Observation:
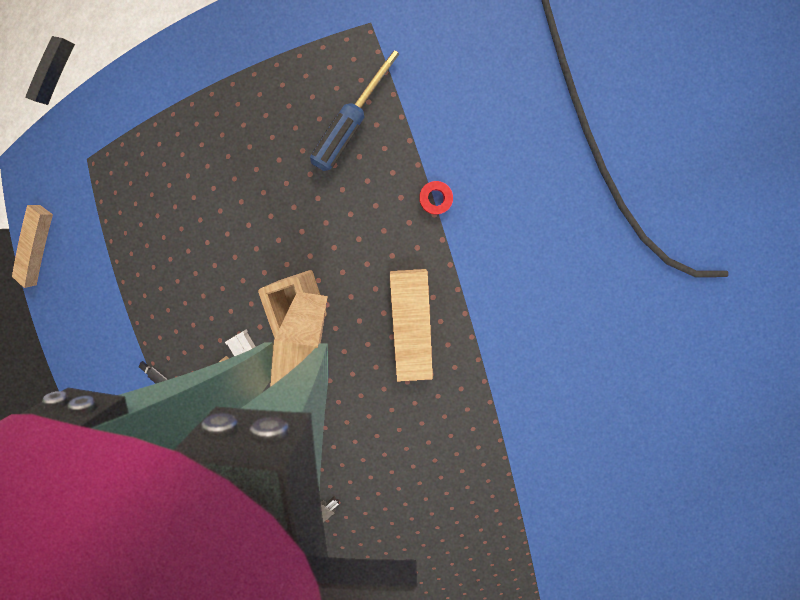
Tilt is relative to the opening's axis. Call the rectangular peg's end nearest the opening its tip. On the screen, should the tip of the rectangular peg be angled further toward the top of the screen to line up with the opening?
No

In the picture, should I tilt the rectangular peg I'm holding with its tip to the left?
No

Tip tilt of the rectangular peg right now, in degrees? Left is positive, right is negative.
+6.9°

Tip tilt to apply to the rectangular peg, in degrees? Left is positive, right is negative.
-6.9°

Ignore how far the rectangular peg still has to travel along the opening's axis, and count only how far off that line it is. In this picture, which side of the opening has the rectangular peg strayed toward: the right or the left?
It has strayed toward the right.

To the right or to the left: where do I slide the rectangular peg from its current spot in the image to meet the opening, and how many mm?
To the left, 17 mm

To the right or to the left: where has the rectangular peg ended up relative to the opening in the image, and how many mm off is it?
To the right, 17 mm

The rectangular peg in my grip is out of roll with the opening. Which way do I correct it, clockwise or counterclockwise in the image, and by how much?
Counterclockwise, by 27.6°.

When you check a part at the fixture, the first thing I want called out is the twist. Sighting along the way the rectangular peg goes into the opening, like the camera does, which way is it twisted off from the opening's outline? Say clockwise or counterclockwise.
clockwise

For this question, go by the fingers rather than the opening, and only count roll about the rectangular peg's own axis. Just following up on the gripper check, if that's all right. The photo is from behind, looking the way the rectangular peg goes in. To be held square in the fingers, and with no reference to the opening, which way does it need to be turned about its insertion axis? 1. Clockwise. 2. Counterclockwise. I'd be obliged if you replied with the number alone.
2

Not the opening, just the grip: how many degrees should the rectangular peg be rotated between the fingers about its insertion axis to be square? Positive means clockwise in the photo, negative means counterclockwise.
-11.1°
